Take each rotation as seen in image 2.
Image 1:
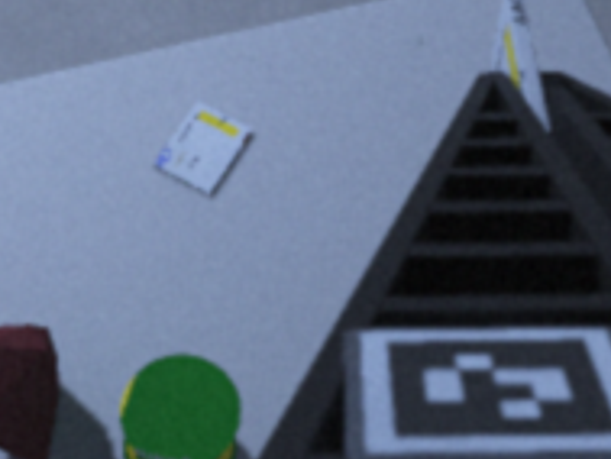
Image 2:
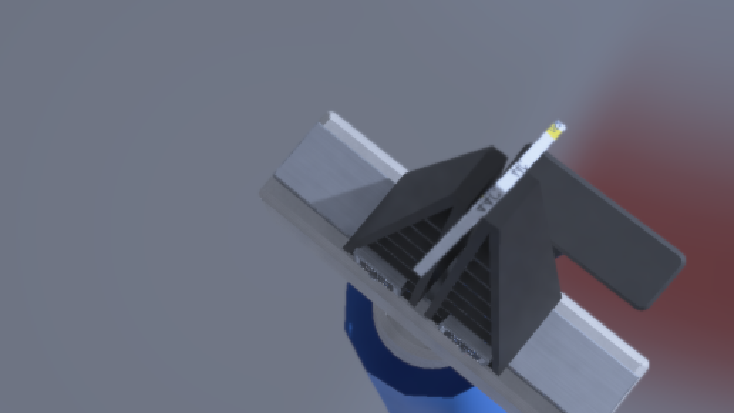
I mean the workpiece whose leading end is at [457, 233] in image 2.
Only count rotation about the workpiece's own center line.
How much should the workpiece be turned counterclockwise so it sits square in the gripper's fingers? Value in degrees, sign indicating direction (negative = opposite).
+6.0
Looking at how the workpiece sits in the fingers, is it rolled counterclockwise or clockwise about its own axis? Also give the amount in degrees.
6.0° clockwise
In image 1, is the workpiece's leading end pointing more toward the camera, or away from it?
Away
